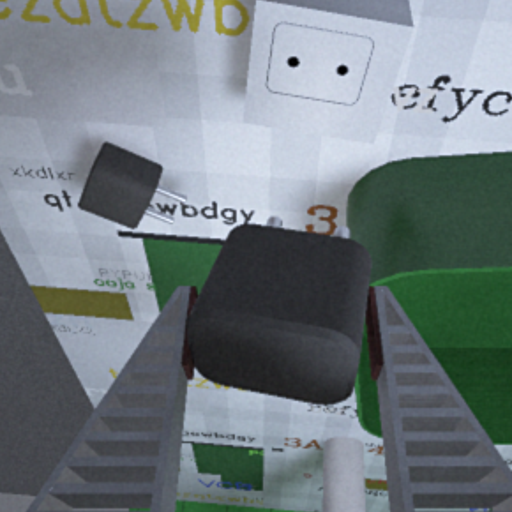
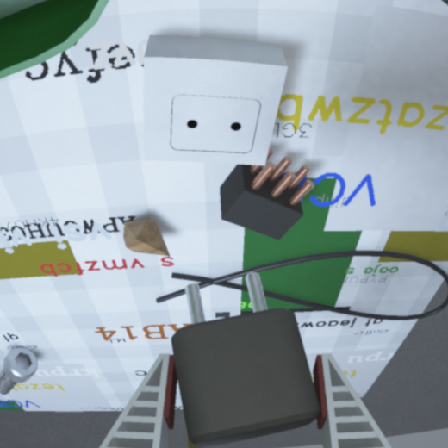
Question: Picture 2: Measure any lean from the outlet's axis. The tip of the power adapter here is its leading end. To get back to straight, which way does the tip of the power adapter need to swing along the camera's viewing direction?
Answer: Away from the camera
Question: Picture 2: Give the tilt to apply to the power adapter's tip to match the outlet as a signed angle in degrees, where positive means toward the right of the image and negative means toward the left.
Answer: +8.0°
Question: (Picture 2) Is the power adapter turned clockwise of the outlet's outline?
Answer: No.
